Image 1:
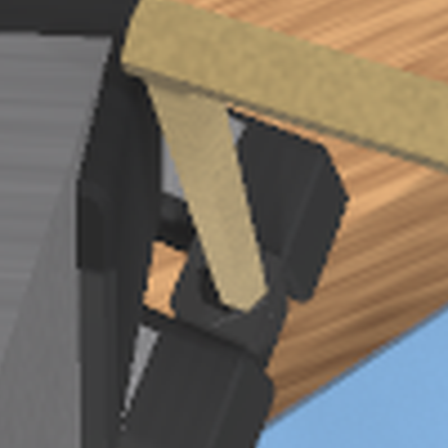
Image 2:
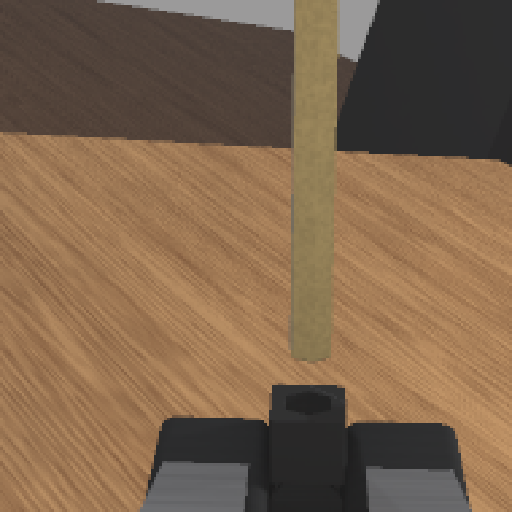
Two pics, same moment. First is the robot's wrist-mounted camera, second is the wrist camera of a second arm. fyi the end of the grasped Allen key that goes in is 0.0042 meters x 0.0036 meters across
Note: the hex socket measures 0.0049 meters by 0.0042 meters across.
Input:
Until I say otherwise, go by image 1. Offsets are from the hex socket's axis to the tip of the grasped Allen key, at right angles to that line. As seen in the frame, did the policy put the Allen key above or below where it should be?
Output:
Below
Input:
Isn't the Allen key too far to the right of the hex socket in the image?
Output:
Yes
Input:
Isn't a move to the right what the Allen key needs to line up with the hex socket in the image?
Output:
No
